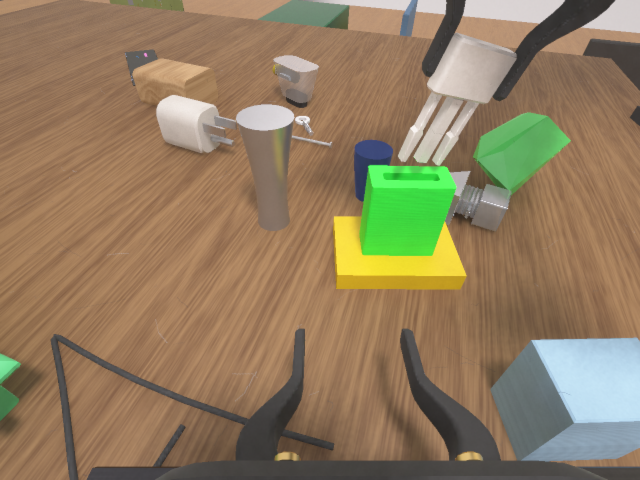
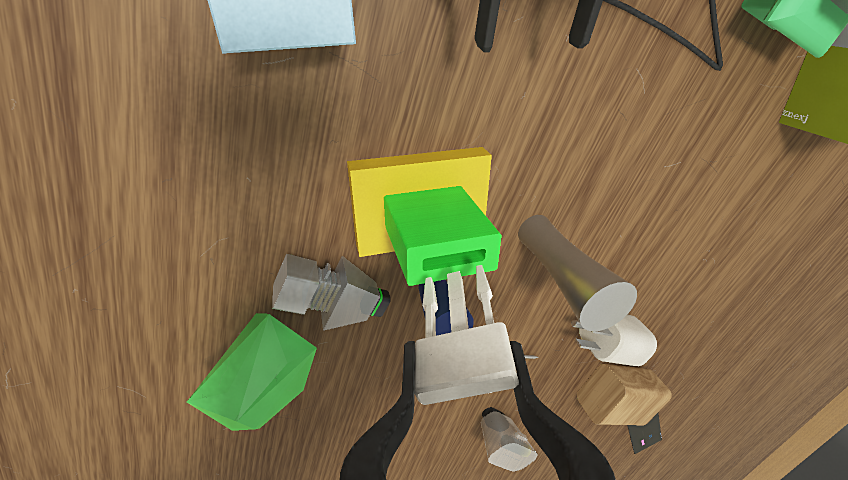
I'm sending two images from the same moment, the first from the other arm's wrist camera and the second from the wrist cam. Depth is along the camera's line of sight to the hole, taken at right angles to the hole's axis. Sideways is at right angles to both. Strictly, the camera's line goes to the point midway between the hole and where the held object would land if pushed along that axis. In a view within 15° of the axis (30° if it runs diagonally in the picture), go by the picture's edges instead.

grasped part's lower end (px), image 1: [419, 160]
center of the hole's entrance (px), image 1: [411, 176]
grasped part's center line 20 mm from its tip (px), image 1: [444, 117]
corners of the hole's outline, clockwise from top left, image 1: [382, 172], [437, 173], [440, 180], [384, 180]
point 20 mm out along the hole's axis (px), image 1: [421, 134]
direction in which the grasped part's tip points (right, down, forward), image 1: [-0.30, 0.68, 0.67]
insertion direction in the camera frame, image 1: [-0.03, 0.72, 0.69]
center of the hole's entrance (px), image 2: [454, 259]
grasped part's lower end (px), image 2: [454, 275]
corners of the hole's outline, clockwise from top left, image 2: [422, 258], [486, 248], [484, 260], [422, 271]
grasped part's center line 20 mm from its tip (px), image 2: [458, 315]
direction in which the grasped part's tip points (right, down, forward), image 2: [0.00, -0.55, 0.84]
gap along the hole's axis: 7.0 mm
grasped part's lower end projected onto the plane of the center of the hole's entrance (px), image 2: [448, 264]
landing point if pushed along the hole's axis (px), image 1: [415, 174]
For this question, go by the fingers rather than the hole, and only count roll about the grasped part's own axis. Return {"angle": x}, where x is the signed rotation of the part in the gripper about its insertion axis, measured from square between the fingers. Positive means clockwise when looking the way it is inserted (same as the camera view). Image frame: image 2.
{"angle": -17}
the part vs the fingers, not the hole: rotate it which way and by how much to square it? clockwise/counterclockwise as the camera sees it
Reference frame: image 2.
clockwise, 17°
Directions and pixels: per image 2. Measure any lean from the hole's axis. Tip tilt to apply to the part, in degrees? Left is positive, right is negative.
+14°
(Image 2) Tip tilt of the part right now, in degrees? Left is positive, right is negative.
-14°
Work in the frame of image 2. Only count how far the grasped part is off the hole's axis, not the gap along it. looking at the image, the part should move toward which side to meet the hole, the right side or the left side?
the right side
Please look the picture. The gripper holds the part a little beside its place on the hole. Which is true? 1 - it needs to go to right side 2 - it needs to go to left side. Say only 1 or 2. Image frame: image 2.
1
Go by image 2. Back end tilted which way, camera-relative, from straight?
Toward the camera.
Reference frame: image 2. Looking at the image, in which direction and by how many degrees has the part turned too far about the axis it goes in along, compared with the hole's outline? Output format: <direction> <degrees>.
counterclockwise 17
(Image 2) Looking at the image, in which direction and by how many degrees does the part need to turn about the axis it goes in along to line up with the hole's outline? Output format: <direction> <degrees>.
clockwise 17
